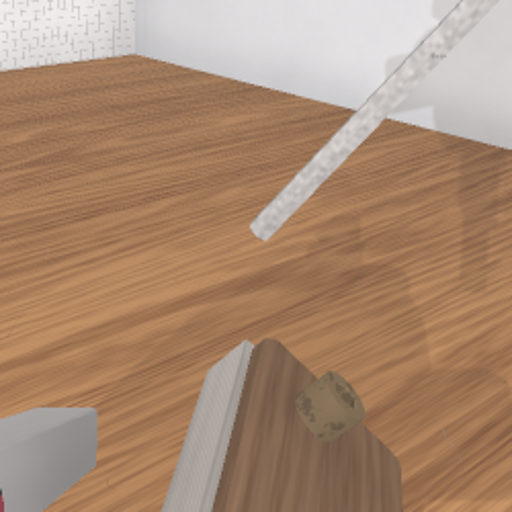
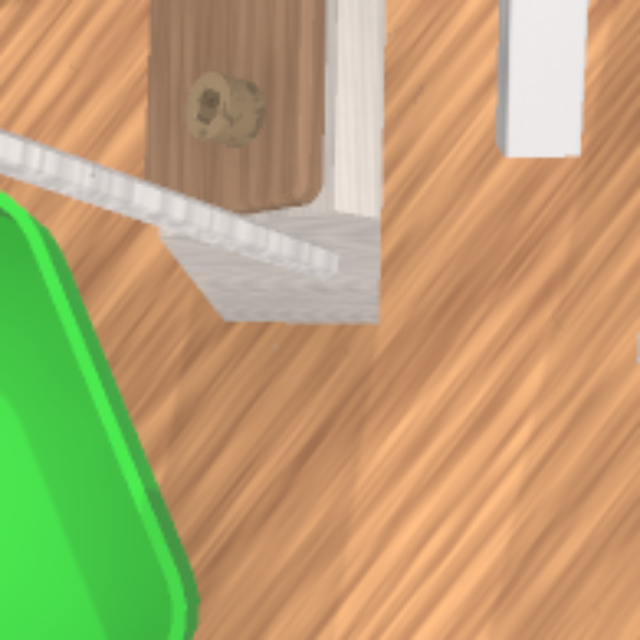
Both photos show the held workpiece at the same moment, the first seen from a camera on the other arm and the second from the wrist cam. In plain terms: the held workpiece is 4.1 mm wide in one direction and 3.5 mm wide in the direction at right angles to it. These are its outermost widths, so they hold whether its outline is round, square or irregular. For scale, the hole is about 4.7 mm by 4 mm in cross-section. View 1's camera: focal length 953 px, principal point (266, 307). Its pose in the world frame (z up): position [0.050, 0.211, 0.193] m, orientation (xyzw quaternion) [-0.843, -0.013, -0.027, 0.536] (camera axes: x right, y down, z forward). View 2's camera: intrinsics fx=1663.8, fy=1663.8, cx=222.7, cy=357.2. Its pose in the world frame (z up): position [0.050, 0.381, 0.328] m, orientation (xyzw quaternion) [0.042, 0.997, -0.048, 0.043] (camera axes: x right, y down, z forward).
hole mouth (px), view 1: (345, 395)
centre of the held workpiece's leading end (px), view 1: (258, 232)
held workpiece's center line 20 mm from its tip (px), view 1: (342, 143)
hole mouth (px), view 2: (207, 105)
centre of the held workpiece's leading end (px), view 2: (327, 264)
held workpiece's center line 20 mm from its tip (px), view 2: (209, 223)
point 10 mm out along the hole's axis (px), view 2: (145, 90)
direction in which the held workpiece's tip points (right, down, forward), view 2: [0.67, 0.18, 0.72]
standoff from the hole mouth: 0.4 mm
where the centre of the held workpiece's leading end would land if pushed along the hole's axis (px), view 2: (329, 265)
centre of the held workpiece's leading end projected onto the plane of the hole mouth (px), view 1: (256, 233)
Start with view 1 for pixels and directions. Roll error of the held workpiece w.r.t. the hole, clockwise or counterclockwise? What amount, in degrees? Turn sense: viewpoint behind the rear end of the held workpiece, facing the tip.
2 degrees clockwise
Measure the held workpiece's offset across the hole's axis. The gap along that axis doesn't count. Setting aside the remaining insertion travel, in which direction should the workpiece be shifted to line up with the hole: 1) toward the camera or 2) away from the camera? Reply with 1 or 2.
1
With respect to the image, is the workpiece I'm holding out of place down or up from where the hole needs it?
up
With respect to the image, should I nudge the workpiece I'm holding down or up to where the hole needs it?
down
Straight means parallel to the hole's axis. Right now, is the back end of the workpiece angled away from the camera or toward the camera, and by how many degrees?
Toward the camera, 7 degrees
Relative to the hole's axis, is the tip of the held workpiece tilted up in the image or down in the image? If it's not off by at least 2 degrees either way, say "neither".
down
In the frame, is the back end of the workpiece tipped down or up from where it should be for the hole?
up
